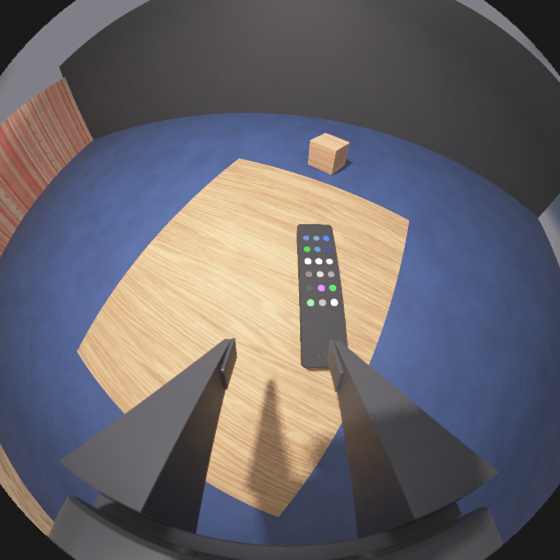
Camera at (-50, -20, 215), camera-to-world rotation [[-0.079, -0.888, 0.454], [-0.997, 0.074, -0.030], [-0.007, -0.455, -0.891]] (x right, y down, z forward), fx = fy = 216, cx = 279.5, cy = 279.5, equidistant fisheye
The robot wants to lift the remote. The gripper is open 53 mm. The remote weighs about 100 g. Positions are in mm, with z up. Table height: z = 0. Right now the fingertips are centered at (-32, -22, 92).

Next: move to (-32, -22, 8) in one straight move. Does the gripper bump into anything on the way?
Yes

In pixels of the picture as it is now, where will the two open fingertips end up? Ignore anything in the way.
(254, 361) and (310, 362)

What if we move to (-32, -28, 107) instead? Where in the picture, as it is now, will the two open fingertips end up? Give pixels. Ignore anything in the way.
(242, 342) and (345, 343)

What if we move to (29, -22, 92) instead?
(236, 258) and (313, 259)

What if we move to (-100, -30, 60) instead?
(263, 446) and (339, 445)

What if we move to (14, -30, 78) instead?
(251, 285) and (325, 287)
